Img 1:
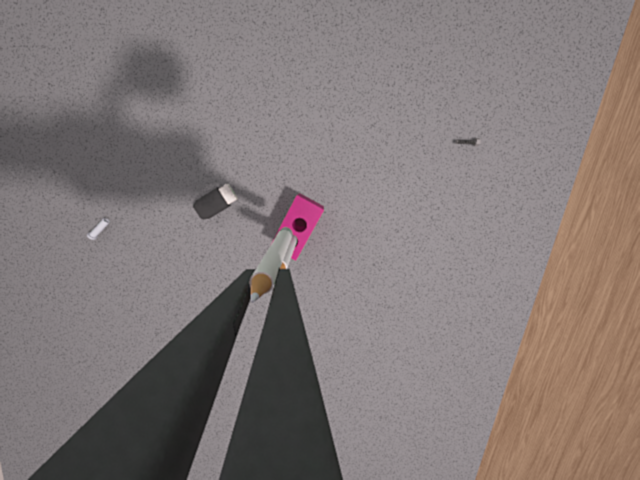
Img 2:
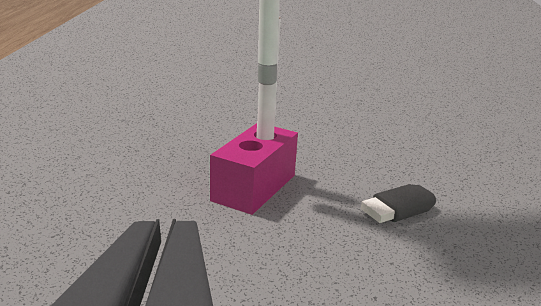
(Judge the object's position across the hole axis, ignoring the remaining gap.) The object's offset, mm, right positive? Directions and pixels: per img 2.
7 mm
